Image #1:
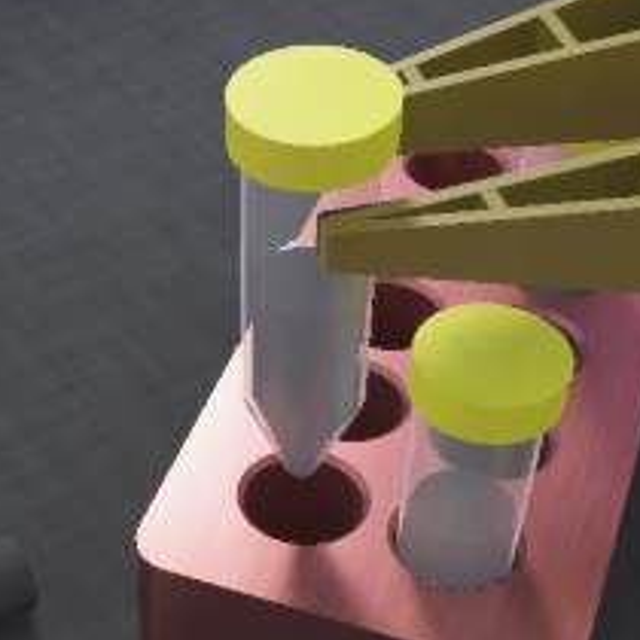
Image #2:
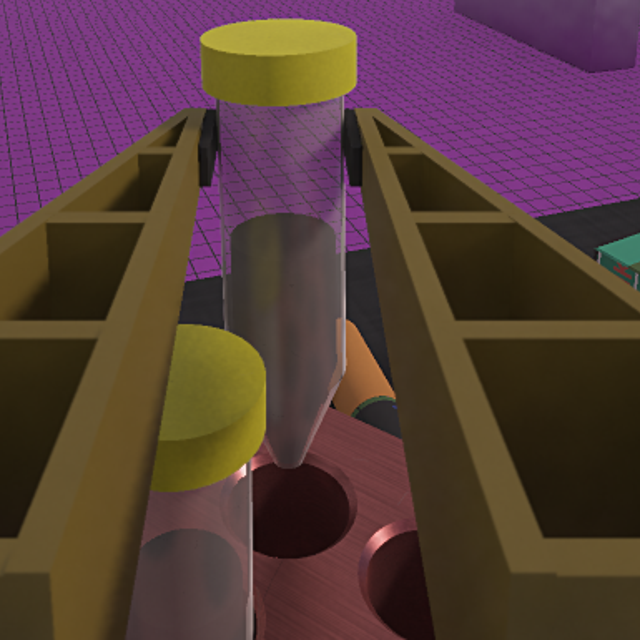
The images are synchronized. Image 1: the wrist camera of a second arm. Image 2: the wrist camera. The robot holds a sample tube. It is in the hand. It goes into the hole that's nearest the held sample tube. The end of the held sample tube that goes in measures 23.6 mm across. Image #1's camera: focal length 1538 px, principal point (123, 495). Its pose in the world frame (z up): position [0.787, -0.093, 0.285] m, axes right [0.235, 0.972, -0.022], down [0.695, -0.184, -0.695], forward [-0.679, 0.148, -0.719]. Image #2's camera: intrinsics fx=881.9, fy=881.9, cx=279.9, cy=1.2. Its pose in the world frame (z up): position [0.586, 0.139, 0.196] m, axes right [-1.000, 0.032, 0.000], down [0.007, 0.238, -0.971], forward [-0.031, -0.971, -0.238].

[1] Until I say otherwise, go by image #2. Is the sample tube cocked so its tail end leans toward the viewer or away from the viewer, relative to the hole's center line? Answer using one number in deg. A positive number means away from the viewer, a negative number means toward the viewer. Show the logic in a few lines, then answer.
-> If it were straight, the sample tube would be seen about 49° from end-on
It's seen about 51° from end-on
Its tail end leans 51 - 49 = 2° away from the viewer, so its tip points toward the viewer
=> 2
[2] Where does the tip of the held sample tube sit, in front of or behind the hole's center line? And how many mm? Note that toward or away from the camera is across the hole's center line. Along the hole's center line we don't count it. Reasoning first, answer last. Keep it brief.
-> Image #2: tip at (288, 458), hole at (288, 500)
Image #1: tip at (300, 466), hole at (303, 495)
Let g be the gap along the axis, d the offset away from image #2's camera, and s the offset to the right in image #2
s ≈ 0.0 mm
In image #2 it looks 7.3 mm out along the axis: 0.73 g + 0.69 d = 7.3
In image #1 it looks -1.1 mm across the axis (right is positive): -0.94 d - 0.33 s = -1.1
Solving: g = 8.9 mm, d = 1.2 mm
=> 1.2 mm behind
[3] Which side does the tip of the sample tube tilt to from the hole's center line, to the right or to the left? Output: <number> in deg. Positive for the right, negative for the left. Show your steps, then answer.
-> Tip at (288, 458)
50 mm back along its center line: (282, 227)
If it were straight, that would be at (288, 232)
The difference has a component of 6.3 px to the left
At about 5.29 px/mm, that's 6.3 / 5.29 = 1.2 mm
Its tail end leans asin(1.2 / 50) = 1° that way, so its tip points to the right
=> 1
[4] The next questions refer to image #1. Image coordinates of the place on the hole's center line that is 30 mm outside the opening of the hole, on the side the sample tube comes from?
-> (313, 387)
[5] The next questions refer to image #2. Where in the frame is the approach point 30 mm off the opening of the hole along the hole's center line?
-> (288, 371)
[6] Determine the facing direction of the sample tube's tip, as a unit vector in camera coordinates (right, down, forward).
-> [0.02, 0.98, 0.19]
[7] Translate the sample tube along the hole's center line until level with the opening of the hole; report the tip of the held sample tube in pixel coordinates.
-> (288, 495)
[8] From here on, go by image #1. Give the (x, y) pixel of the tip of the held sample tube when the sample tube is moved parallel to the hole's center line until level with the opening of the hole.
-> (298, 496)
